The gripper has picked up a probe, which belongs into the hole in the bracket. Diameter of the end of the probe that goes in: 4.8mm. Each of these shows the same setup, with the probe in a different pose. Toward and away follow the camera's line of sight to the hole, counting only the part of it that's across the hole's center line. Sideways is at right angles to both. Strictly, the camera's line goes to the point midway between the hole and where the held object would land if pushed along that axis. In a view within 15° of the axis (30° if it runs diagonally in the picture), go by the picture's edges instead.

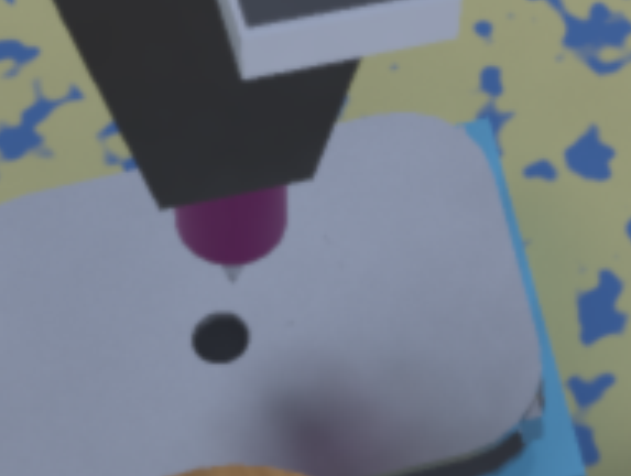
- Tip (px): [233, 279]
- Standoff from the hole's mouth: 14.4 mm

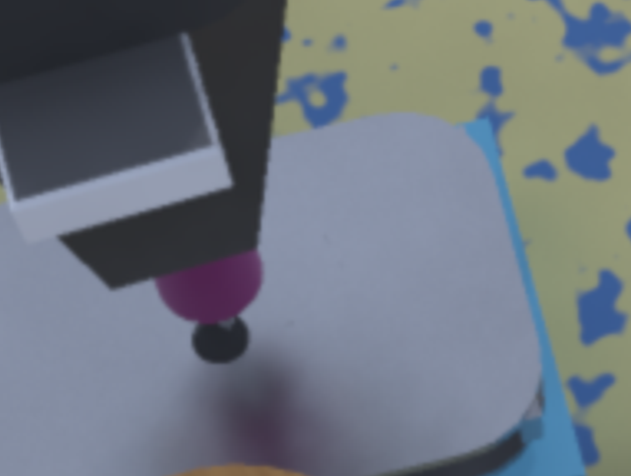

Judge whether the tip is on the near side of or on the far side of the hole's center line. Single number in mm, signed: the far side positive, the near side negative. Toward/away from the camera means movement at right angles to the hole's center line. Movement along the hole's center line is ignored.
0.0
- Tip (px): [228, 327]
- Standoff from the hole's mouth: 1.9 mm

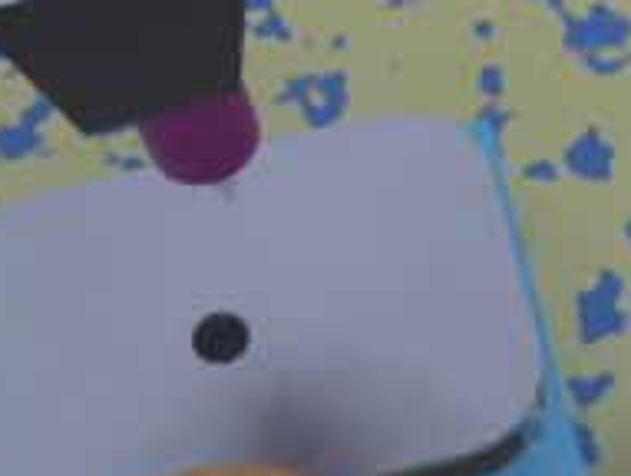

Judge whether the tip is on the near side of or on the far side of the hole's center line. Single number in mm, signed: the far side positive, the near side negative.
+4.7
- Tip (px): [231, 197]
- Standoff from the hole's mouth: 24.6 mm

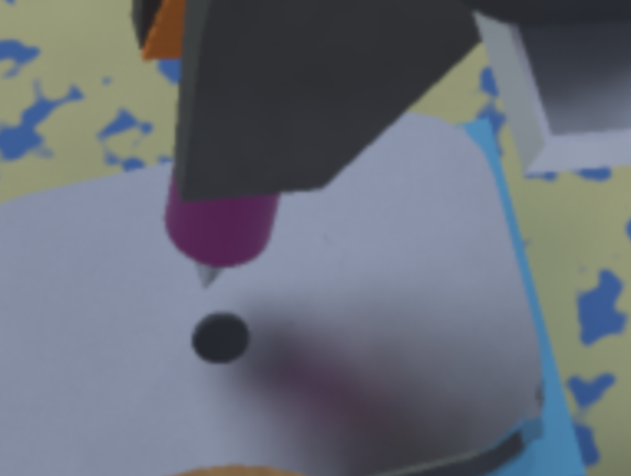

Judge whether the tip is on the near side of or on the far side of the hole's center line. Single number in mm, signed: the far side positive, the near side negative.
+5.3
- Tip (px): [205, 287]
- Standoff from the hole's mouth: 4.5 mm

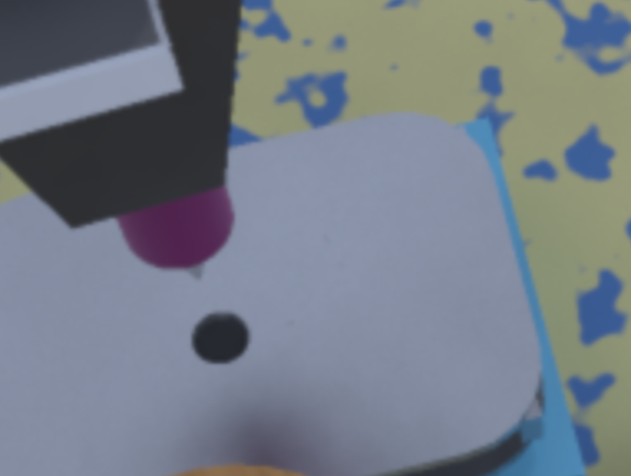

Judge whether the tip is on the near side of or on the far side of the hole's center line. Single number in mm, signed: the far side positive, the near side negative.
0.0
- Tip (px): [198, 277]
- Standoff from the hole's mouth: 16.7 mm

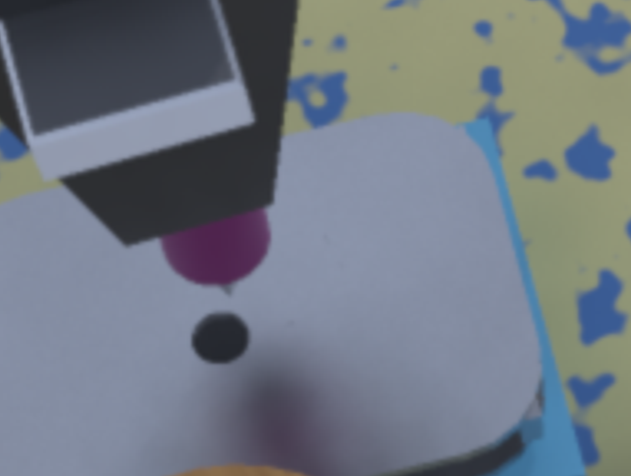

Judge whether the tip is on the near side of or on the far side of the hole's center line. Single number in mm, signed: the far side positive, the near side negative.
+1.8
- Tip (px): [230, 293]
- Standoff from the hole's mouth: 7.2 mm

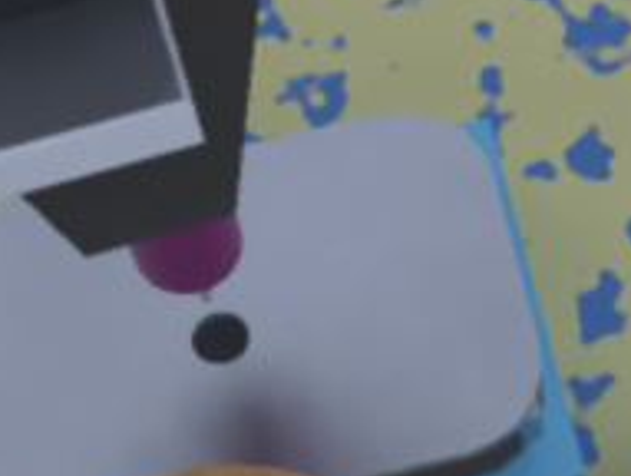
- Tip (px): [207, 299]
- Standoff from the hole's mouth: 10.7 mm

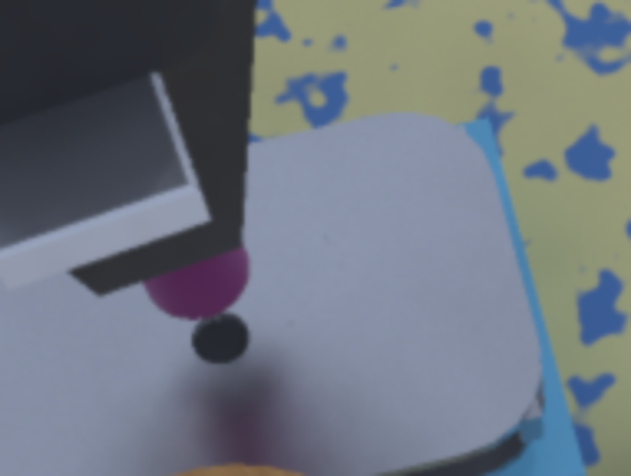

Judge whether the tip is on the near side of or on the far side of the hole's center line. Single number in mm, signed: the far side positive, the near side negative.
+1.3
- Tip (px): [218, 319]
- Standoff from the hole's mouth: 2.3 mm
